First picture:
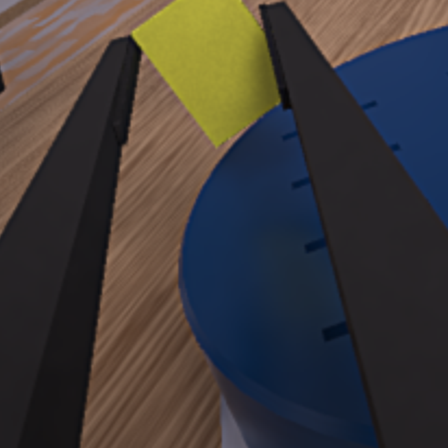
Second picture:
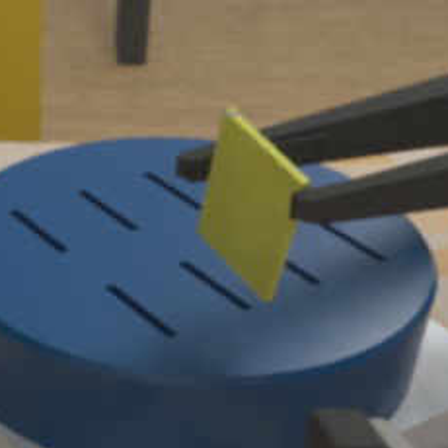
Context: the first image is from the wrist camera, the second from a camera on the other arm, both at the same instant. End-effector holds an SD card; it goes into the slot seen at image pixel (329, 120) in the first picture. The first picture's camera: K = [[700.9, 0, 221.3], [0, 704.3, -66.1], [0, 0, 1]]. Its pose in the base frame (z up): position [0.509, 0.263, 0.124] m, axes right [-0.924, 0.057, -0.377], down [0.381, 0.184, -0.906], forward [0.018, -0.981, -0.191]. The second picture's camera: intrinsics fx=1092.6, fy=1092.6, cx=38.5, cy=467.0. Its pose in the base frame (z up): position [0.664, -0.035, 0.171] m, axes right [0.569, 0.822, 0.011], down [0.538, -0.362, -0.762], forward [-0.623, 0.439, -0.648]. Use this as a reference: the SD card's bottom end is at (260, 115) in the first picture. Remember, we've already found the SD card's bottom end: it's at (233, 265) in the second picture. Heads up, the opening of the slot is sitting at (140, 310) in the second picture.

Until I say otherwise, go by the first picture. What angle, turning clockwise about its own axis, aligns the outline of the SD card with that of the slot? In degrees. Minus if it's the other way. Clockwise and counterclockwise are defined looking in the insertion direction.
0.0

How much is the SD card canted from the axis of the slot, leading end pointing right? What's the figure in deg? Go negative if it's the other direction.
13.9

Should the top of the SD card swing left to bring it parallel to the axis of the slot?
No

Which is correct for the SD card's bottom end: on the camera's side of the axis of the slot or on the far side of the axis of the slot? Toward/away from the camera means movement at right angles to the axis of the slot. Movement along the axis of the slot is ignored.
Camera's side

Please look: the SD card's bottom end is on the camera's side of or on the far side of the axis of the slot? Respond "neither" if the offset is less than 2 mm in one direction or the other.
Camera's side

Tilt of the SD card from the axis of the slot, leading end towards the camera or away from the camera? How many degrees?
7.7° towards

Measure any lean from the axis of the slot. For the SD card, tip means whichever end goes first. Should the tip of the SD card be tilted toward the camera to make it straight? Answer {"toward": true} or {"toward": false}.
{"toward": false}
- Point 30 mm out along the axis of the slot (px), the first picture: (285, 11)
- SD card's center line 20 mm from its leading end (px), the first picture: (206, 44)
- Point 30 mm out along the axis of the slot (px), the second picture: (150, 185)
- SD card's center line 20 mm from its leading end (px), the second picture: (253, 193)
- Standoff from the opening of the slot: 14.2 mm
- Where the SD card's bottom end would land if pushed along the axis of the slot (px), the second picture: (225, 321)
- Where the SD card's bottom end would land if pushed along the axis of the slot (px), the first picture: (282, 169)
